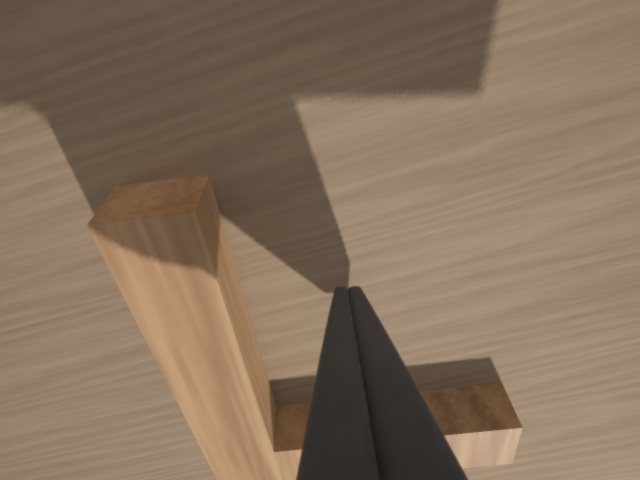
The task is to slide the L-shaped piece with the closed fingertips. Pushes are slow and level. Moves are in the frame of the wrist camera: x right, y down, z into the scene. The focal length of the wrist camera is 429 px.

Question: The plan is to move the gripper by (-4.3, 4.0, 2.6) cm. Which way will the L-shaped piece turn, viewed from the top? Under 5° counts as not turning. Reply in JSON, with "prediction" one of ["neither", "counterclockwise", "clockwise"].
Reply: {"prediction": "counterclockwise"}

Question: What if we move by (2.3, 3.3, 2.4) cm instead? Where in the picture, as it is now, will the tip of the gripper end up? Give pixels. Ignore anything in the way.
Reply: (410, 387)

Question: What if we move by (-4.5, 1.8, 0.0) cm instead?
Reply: (187, 366)
